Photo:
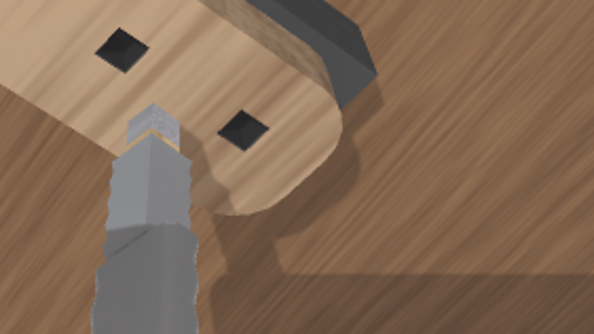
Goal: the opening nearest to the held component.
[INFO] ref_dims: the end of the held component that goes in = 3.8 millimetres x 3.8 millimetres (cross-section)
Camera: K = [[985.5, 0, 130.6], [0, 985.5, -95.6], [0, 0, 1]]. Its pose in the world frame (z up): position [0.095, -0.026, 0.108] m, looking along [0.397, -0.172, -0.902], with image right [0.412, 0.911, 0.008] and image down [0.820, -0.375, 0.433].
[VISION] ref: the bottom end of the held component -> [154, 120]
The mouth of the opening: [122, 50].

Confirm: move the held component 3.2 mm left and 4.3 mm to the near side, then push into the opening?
Not yet. Tilt the held component's back end 4 degrees right and 5 degrees to the near side, pivoting on its tip. Twist it 4 degrees counterclockwise, as seen from its back end. Then make that move, and push it straight in.

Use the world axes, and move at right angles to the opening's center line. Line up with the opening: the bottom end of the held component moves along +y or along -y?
-y

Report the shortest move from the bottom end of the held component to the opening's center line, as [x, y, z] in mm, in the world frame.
[-5.2, -1.2, 0.0]

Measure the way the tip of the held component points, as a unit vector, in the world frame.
[-0.05, 0.10, -0.99]

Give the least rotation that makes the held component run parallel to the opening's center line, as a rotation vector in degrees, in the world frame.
[-5, -3, 0]

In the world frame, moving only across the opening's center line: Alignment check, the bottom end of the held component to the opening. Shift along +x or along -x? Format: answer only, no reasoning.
-x

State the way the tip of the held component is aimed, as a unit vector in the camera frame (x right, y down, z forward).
[0.06, -0.50, 0.86]

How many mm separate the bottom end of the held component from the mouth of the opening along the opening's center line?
6.6 mm

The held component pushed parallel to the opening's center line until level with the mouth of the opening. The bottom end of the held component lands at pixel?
[152, 82]

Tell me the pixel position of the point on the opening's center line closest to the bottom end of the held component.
[122, 87]

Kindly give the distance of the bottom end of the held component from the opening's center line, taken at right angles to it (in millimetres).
5.3 mm
